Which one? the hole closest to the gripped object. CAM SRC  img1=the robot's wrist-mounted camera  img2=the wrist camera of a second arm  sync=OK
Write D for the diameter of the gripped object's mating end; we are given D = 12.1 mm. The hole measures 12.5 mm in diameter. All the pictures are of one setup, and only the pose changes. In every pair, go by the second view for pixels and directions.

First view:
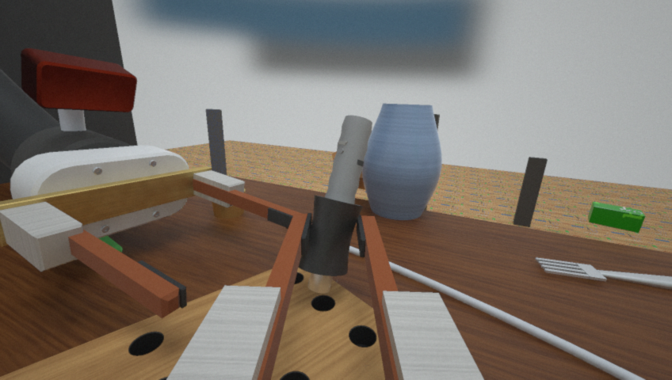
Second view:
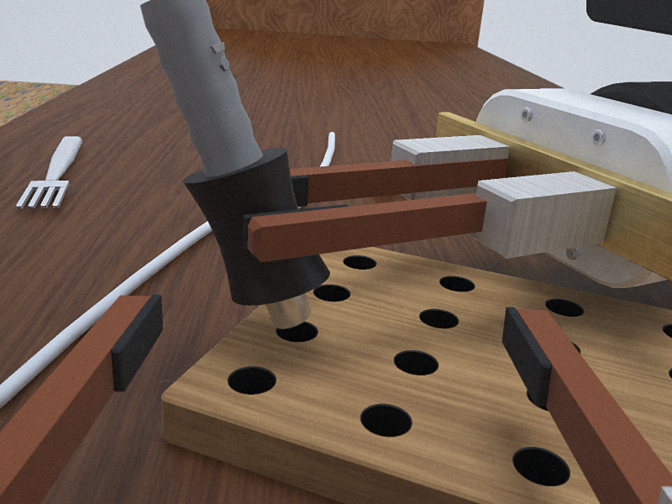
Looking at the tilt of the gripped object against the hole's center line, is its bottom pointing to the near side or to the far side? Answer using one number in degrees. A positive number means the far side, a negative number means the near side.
-3.3
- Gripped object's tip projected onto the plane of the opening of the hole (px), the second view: (292, 337)

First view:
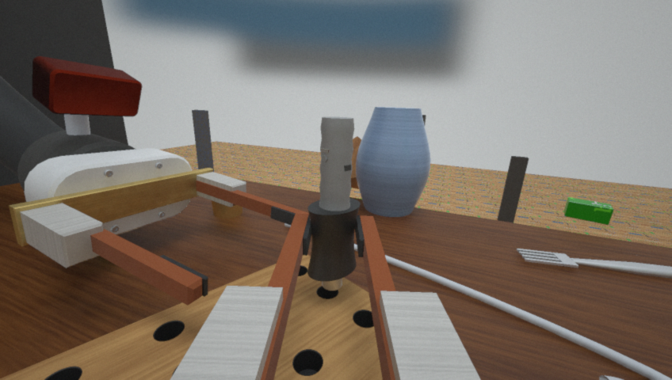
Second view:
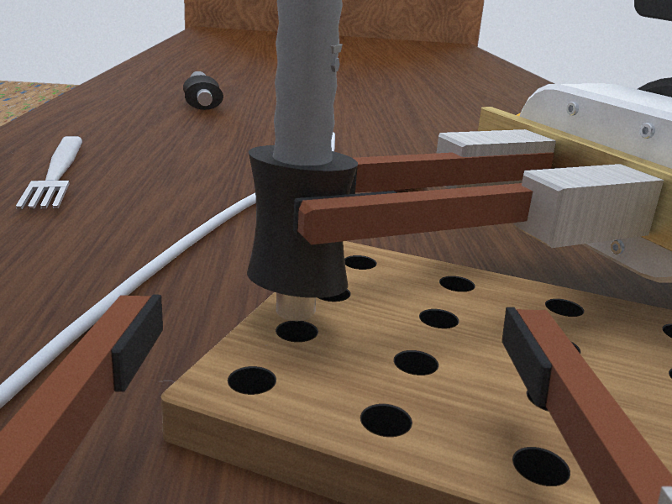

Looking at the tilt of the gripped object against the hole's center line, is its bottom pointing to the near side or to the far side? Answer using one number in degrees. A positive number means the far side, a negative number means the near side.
0.0
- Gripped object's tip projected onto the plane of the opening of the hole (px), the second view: (294, 327)
